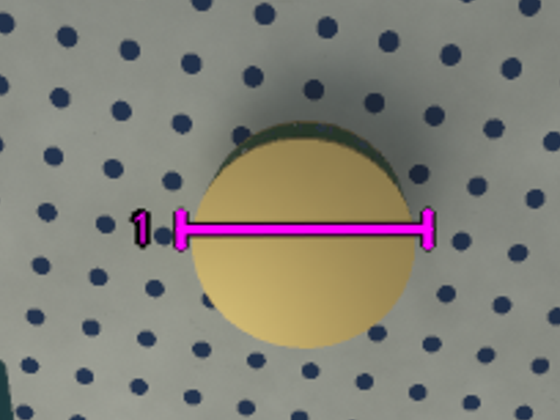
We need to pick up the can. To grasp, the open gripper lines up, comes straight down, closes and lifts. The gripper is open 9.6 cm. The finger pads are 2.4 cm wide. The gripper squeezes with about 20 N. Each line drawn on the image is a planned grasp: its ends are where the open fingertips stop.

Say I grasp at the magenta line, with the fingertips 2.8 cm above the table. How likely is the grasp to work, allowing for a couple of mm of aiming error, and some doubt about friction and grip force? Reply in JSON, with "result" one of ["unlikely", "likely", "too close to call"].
{"result": "likely"}
